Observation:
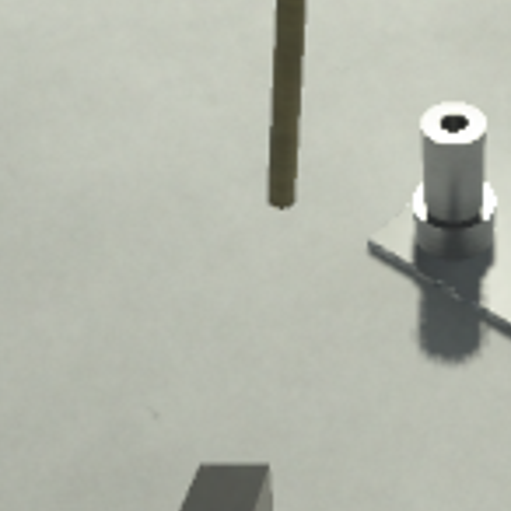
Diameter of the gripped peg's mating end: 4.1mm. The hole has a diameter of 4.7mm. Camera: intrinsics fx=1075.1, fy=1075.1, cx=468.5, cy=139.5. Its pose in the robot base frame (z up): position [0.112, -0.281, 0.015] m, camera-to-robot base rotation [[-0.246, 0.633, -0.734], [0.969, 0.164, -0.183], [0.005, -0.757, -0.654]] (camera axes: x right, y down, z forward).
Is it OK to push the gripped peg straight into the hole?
No. Tilt the gripped peg's tail end 8° left and 15° toward the camera, pivoting on its tip. Shift the gripped peg 28.3 mm right and 30.1 mm away from the camera. Then slide it straight in.
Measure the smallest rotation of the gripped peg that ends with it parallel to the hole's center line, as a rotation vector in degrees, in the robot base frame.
[2, 17, 0]
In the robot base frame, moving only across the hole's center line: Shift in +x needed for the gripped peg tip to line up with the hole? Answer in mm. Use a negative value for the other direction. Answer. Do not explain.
-38.1
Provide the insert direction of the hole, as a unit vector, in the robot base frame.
[0.00, 0.00, -1.00]
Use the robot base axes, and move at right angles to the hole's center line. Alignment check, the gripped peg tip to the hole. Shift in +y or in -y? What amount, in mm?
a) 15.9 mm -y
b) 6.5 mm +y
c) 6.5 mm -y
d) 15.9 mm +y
d
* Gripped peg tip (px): (281, 204)
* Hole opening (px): (453, 122)
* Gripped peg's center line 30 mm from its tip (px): (291, 8)
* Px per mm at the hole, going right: 5.6
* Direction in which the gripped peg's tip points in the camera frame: [-0.12, 0.90, 0.41]
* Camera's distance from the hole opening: 19.0 cm
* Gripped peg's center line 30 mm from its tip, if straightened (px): (255, 35)
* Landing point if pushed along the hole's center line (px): (289, 260)
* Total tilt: 17°
